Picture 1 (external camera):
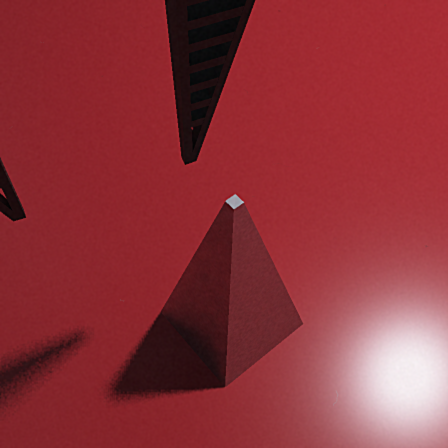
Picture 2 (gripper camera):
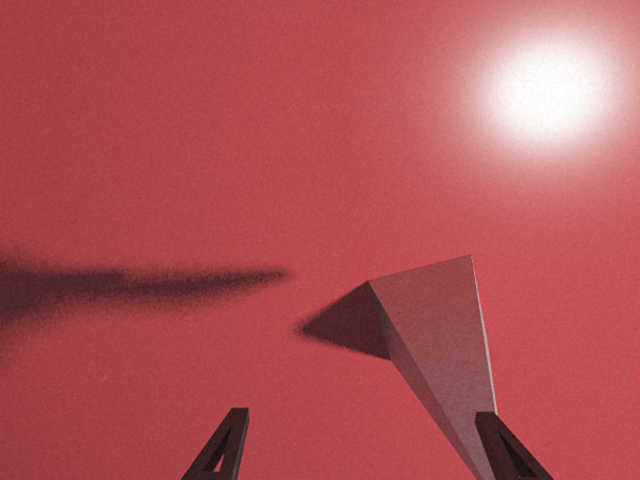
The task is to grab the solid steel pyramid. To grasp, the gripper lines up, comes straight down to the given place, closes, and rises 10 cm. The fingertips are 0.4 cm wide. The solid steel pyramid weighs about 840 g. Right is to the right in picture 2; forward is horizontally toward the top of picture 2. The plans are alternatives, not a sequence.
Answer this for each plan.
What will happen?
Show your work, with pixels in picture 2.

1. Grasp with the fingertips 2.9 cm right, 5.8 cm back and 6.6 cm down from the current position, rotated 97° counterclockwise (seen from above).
Open fingertips: (406, 349) and (411, 455)
Their height above the table: 3.7 cm
Way in: a finger hits the solid steel pyramid at (418, 368).
Answer: A finger hits the solid steel pyramid on the way in.

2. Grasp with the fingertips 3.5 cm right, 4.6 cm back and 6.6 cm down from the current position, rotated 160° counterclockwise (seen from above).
Open fingertips: (358, 365) and (486, 406)
Their height above the table: 3.7 cm
Way in: clear.
The fingers overlap it by 2.2 cm from their tips.
They meet a corner or a slope.
That's too steep for friction to hold.
Answer: It slips out as the fingers close.
